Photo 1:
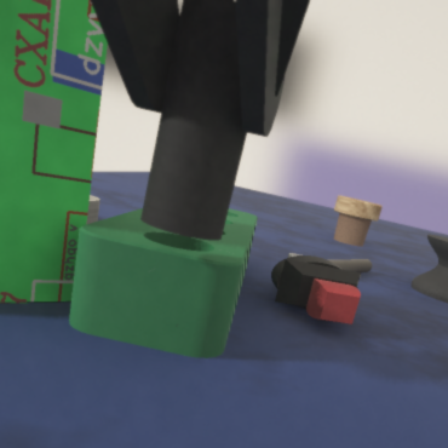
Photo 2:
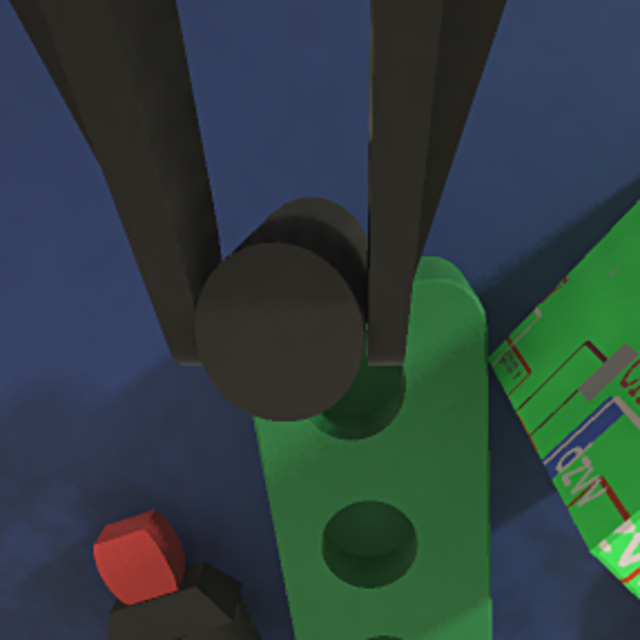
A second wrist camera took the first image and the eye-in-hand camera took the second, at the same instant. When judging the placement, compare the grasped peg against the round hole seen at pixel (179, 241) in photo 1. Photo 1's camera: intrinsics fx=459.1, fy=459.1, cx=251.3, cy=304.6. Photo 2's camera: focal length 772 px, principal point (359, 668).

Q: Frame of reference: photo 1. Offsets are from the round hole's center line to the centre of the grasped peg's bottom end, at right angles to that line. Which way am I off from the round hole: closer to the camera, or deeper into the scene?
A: Closer to the camera.
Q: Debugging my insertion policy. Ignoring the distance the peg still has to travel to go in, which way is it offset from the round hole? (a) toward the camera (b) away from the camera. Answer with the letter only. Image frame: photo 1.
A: a
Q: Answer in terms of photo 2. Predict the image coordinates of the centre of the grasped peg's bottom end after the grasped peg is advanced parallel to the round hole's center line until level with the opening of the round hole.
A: (315, 259)
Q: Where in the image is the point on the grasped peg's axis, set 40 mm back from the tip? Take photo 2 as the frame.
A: (283, 329)
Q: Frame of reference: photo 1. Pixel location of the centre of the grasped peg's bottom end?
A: (181, 228)
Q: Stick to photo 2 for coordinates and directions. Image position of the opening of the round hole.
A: (351, 386)
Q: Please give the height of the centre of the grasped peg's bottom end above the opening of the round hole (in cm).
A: 0.69 cm
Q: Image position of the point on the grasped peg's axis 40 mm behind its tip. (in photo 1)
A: (224, 35)
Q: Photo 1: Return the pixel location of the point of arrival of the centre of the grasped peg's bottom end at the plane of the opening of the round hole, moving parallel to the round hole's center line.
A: (176, 257)
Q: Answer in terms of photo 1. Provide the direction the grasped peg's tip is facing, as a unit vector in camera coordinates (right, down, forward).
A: [-0.26, 0.93, 0.27]
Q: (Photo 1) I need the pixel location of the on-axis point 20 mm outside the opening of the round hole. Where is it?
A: (192, 166)
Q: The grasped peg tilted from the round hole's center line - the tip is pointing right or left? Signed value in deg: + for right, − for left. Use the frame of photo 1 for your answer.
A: -2
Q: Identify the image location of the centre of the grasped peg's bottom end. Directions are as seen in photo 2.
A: (313, 266)
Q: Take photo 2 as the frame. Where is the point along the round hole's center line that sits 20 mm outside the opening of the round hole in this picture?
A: (350, 422)
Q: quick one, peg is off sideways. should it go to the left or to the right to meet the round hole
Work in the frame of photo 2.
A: to the right
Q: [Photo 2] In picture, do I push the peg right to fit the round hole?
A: Yes
